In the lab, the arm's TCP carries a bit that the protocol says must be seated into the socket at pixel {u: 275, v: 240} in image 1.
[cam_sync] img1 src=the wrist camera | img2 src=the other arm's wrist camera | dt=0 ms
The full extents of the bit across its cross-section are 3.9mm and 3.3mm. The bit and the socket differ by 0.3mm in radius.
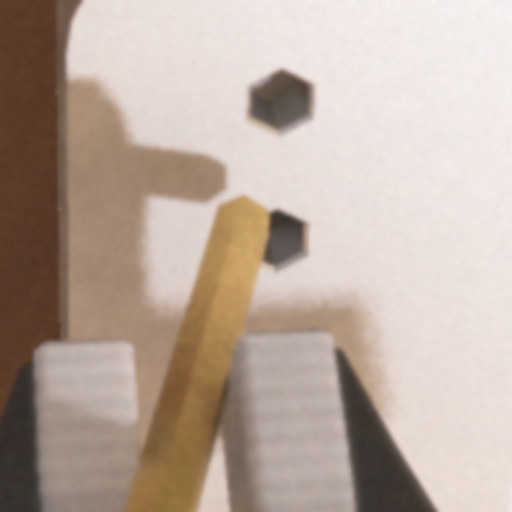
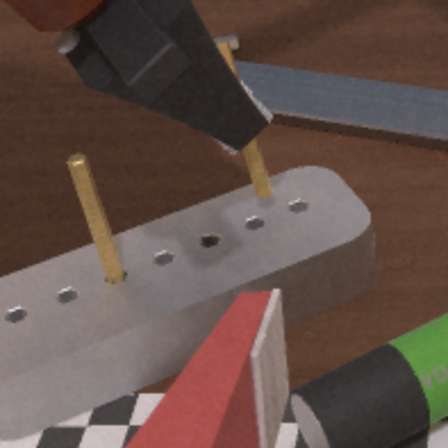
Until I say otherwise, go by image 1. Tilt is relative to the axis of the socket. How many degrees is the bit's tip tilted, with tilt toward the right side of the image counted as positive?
15°
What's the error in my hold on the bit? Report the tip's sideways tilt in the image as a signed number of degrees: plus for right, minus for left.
15°
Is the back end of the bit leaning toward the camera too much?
Yes
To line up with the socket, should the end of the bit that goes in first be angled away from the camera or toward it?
toward
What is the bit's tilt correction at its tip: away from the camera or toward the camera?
The tip needs 4° toward the camera.
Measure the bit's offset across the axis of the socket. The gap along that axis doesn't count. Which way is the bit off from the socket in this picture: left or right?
left
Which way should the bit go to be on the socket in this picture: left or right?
right
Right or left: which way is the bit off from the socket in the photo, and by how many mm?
Left, 1.7 mm
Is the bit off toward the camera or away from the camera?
toward the camera
